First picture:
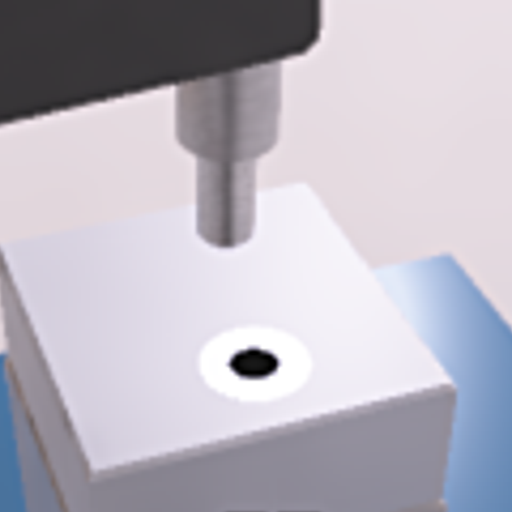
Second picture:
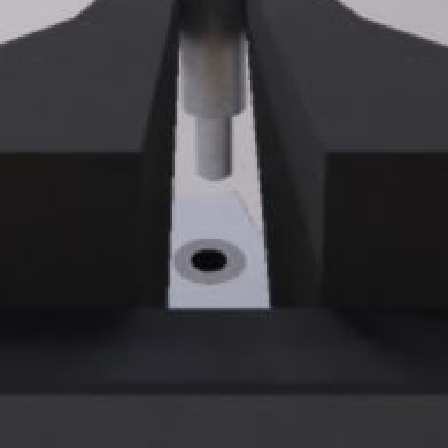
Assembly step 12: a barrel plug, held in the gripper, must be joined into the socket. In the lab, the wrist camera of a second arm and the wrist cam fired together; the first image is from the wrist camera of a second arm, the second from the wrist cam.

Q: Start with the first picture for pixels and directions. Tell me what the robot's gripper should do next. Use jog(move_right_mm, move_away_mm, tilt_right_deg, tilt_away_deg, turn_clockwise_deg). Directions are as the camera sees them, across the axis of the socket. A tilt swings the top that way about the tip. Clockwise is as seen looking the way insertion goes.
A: jog(2.9, 1.0, -1, -1, 0)

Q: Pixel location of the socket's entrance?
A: (254, 363)

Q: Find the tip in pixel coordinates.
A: (225, 237)

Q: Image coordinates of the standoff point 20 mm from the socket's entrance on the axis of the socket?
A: (256, 199)

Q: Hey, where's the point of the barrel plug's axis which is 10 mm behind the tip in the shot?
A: (227, 144)

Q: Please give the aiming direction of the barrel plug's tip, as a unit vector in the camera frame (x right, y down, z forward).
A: [-0.03, 0.75, 0.67]

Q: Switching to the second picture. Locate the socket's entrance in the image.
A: (209, 260)

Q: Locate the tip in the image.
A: (214, 174)

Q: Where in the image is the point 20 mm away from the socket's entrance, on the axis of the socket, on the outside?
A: (209, 142)

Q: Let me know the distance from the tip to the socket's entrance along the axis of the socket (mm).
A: 16.4

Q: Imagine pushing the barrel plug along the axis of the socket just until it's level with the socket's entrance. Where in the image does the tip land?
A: (214, 272)

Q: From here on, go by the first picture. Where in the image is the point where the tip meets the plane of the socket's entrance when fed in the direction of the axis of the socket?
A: (226, 370)
